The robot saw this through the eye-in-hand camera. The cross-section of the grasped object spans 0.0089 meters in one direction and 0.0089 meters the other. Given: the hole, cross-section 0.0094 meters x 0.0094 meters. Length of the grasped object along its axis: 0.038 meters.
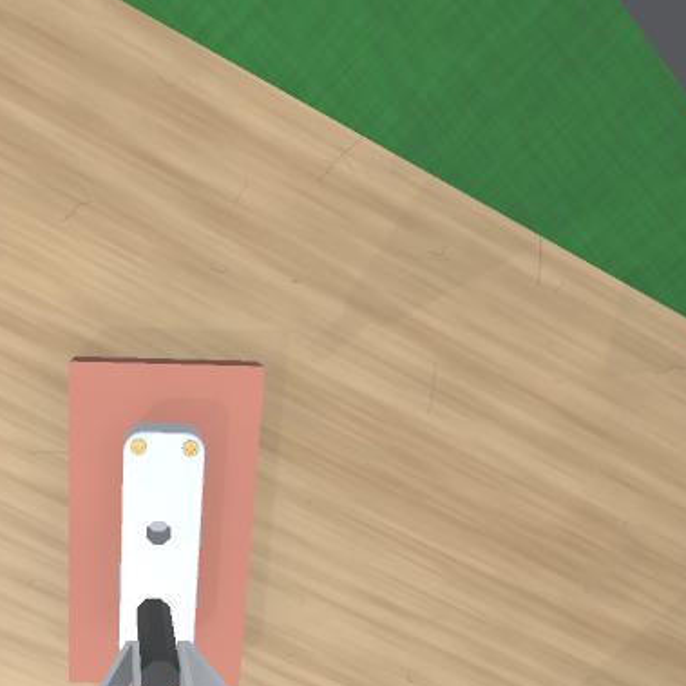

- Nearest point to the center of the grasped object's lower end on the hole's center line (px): x=160, y=629
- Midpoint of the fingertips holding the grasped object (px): x=158, y=660
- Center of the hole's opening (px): x=158, y=532
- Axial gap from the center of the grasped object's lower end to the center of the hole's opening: 87.8 mm
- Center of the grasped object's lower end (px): x=153, y=613
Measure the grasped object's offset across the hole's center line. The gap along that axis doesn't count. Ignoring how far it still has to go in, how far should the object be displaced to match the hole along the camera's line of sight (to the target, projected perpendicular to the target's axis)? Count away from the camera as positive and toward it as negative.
+4.7 mm
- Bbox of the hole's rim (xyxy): [146, 520, 171, 544]
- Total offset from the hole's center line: 5.1 mm
